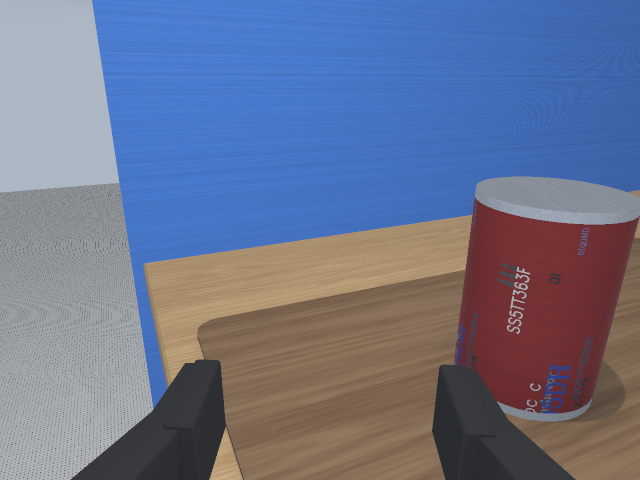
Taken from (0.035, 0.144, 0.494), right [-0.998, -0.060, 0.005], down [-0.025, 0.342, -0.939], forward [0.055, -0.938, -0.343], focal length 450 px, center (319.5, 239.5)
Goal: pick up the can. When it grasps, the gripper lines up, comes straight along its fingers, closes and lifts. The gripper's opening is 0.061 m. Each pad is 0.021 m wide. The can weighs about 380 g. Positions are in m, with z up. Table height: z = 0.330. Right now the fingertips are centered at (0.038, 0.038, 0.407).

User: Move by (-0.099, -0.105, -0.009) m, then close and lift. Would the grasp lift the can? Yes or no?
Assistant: No

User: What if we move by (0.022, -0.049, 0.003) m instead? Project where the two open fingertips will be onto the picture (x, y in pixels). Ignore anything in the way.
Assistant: (200, 303) and (355, 306)

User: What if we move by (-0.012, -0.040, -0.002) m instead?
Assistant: (282, 328) and (446, 332)

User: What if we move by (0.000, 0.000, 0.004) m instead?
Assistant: (222, 382) and (436, 387)

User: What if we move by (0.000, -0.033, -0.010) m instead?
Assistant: (247, 356) and (415, 359)

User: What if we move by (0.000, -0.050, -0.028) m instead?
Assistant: (259, 369) and (406, 373)

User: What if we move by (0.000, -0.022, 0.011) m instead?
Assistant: (238, 321) and (426, 325)
